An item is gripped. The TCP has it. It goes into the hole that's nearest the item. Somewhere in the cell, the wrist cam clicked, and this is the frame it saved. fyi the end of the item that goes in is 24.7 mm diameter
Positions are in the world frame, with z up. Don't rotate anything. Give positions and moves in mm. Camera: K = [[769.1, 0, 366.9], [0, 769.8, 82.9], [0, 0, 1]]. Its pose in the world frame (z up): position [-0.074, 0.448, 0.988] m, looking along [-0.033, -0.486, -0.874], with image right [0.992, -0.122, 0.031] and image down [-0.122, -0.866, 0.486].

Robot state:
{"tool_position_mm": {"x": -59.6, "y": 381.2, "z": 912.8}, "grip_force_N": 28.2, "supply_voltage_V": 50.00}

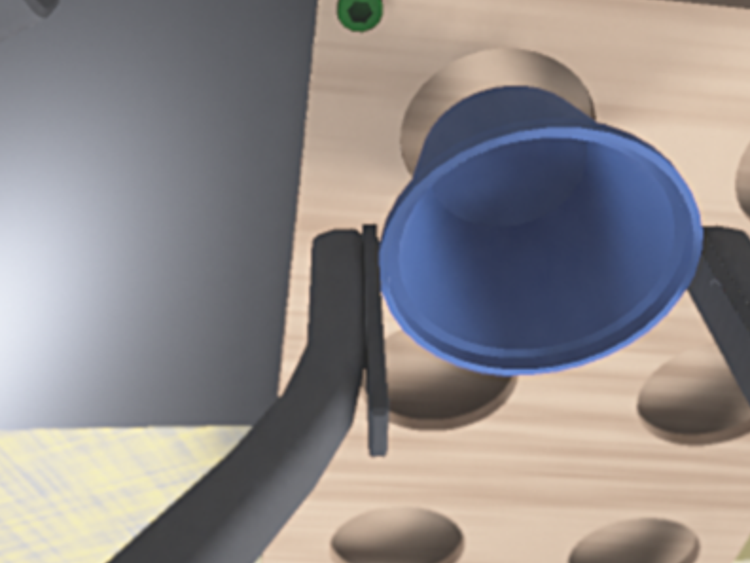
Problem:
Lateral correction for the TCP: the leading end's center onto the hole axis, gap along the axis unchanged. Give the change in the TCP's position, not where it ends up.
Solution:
{"x": 0.0, "y": 0.0, "z": 0.0}
